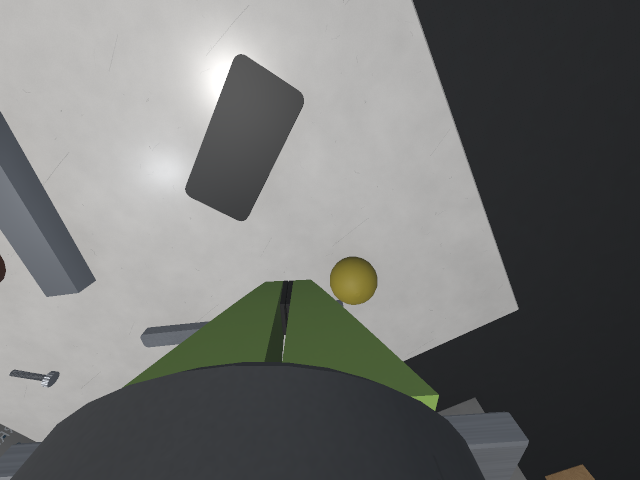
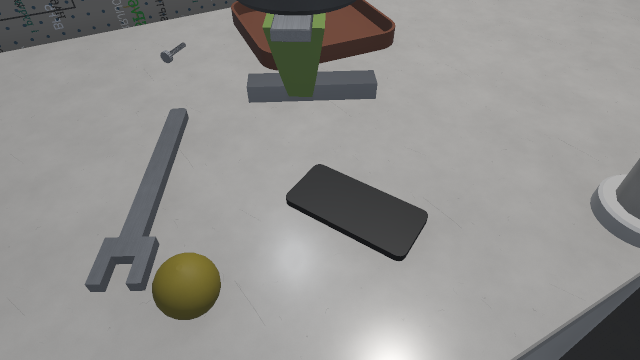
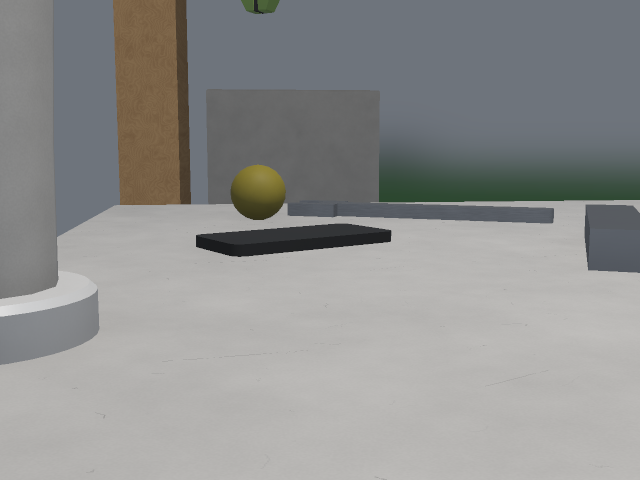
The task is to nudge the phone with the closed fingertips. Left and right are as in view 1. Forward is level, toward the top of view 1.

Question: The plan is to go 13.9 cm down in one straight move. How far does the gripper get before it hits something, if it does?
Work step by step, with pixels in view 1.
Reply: Path of the gripper's tip: [289, 294] to [299, 203]
Height above the table: 17.9 cm to 4.0 cm
Nothing is in the way.
Answer: All the way
